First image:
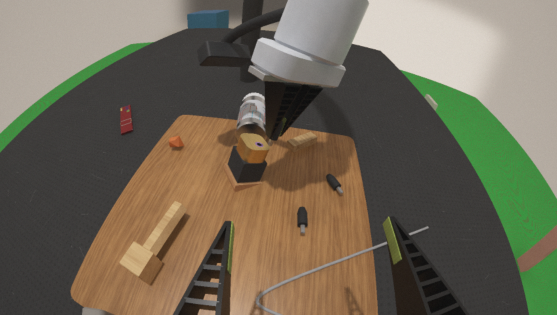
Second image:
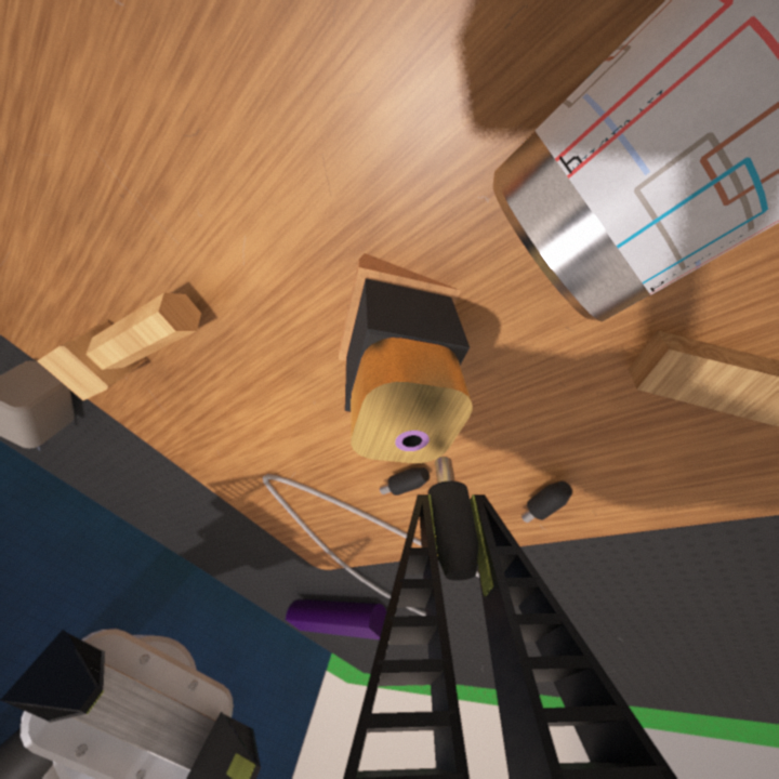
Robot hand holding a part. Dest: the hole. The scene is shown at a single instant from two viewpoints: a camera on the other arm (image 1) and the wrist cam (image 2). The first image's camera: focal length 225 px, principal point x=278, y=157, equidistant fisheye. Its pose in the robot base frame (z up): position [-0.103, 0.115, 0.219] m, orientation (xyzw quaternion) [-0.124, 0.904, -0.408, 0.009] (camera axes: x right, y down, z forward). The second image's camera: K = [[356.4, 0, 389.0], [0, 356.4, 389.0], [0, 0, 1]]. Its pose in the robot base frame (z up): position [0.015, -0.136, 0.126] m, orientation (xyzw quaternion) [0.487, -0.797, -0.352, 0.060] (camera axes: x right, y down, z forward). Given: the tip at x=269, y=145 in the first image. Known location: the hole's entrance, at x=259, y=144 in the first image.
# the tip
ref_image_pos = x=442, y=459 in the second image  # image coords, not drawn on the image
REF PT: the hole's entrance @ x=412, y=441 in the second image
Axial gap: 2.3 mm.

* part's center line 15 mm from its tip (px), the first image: x=273, y=134
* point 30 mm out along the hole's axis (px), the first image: x=268, y=122
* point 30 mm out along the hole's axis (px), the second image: x=426, y=540
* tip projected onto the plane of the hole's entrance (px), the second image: x=441, y=453
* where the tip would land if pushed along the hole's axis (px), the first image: x=269, y=147
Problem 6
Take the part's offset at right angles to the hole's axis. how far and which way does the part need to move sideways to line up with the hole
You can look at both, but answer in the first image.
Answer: 11.8 mm left
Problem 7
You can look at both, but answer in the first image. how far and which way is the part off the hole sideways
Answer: 11.8 mm right
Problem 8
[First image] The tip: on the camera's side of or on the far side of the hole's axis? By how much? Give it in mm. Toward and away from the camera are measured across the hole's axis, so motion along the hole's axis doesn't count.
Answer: far side, 3.5 mm
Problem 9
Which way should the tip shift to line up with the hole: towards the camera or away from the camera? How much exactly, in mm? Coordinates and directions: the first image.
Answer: towards, 3.5 mm
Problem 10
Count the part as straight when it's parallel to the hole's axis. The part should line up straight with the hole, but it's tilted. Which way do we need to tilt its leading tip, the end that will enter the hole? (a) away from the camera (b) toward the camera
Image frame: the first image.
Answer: b
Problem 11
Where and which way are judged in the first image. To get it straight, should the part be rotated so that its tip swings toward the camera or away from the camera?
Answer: Toward the camera
